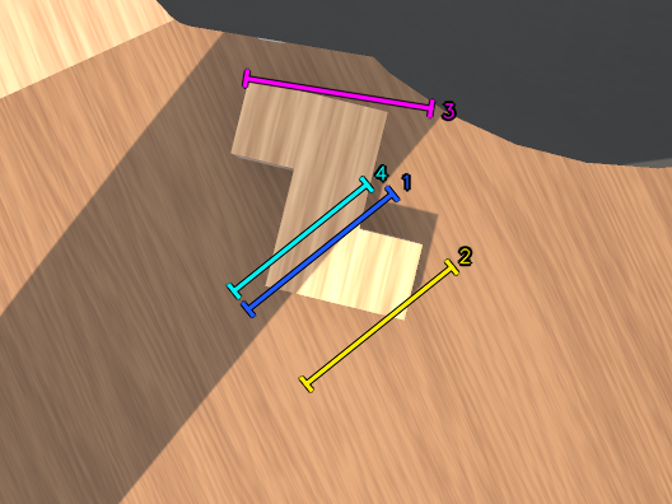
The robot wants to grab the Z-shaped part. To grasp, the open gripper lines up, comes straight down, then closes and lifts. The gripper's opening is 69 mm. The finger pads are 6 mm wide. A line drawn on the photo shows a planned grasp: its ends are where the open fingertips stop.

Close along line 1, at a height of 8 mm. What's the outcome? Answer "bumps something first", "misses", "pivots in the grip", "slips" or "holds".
holds
